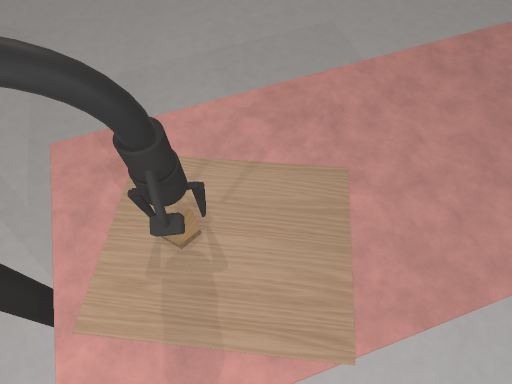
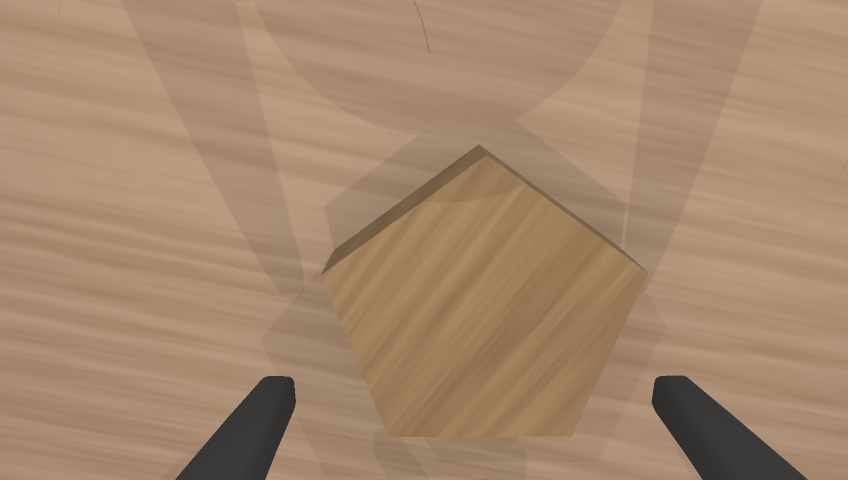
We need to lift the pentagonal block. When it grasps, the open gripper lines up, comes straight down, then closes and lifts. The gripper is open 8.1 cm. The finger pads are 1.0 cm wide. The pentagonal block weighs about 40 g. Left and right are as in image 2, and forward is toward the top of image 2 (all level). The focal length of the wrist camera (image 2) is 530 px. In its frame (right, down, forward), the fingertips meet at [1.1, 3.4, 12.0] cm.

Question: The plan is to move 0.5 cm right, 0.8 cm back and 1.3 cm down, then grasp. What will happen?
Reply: It's held firmly, and lifts cleanly.

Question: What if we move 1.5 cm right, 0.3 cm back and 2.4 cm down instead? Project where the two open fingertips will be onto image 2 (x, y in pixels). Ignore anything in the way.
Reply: [374, 351] and [672, 350]

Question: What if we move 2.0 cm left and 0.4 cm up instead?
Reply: [197, 402] and [567, 402]

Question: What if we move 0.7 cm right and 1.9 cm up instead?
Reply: [307, 447] and [729, 447]
